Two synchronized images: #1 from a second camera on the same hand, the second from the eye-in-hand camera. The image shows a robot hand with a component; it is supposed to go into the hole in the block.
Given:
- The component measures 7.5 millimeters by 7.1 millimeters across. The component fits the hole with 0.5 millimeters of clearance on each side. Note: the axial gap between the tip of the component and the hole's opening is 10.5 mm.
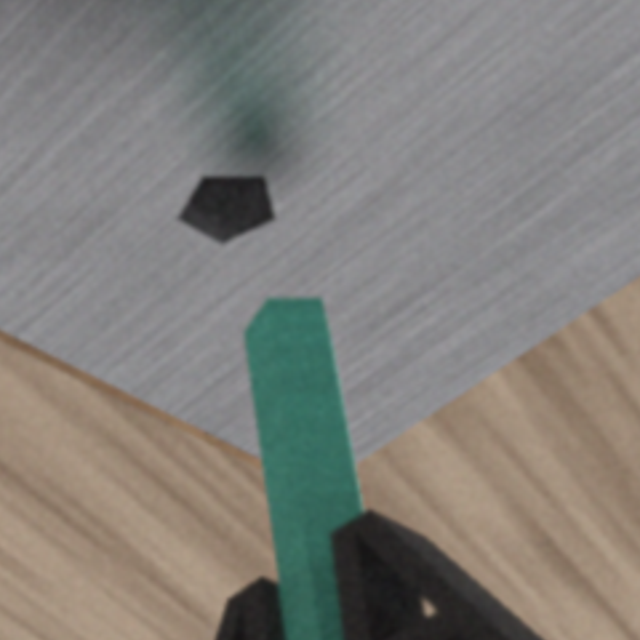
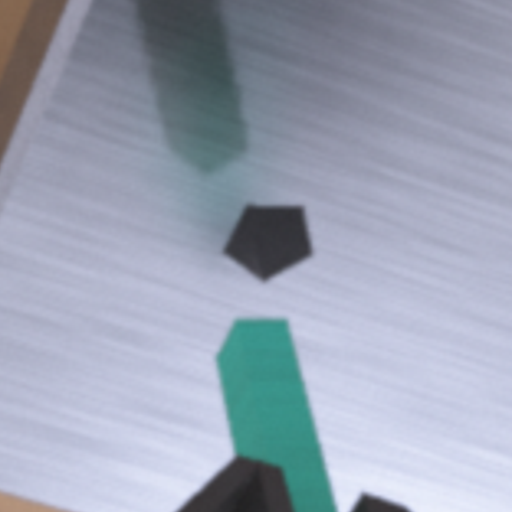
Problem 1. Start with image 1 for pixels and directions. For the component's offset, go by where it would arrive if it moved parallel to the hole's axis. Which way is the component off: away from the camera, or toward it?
away

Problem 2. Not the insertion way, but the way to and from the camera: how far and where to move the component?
4 mm closer to the camera
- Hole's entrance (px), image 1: [228, 207]
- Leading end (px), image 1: [289, 323]
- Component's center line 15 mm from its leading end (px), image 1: [312, 465]
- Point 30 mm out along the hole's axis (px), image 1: [267, 486]
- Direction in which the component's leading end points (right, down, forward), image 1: [0.00, -0.74, 0.67]
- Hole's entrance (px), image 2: [269, 240]
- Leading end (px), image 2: [257, 347]
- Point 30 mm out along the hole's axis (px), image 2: [317, 421]
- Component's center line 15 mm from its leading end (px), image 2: [279, 442]
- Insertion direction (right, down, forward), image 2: [0.00, -0.59, 0.80]
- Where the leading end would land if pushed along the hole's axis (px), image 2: [243, 289]
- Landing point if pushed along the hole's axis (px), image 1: [274, 235]

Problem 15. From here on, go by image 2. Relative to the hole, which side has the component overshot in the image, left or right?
Left

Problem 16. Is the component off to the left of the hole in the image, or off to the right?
It's off to the left.

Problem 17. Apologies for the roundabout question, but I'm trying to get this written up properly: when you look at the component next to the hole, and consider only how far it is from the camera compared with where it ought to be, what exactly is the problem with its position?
It's too far from the camera

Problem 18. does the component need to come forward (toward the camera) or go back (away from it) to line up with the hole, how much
forward, 4 mm
